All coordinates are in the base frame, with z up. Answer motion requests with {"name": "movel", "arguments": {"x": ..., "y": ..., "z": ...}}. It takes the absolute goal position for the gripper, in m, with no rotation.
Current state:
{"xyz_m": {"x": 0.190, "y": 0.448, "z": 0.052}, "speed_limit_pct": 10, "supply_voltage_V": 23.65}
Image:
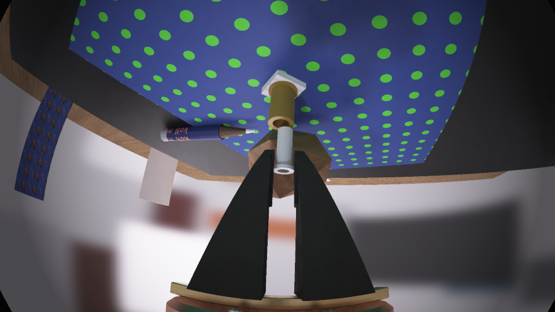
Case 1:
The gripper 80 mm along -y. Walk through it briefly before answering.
Now at {"x": 0.190, "y": 0.448, "z": 0.052}
Move by {"x": 0.000, "y": -0.080, "z": 0.000}
x: 0.190 + 0.000 = 0.190
y: 0.448 - 0.080 = 0.368
z: 0.052 + 0.000 = 0.052
Answer: {"name": "movel", "arguments": {"x": 0.190, "y": 0.368, "z": 0.052}}
